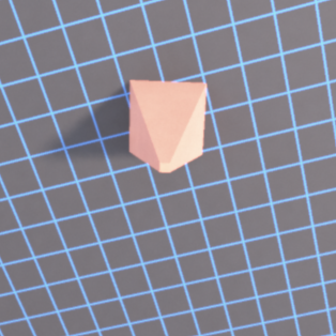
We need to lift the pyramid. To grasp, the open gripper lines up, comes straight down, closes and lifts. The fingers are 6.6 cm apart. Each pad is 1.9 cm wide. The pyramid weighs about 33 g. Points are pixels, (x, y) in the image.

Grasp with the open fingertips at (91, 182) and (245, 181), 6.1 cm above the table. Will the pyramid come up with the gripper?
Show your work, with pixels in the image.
Way in: clear.
The fingers overlap it by 0.4 cm from their tips.
Width at the pads: 0.5 cm
Once gripped, the pads press on it about 15° from head-on.
Weight: about 33 g
Center of mass: (166, 130), 0.2 cm horizontally from the middle of where it's gripped
The pads can hold that.
Answer: Yes
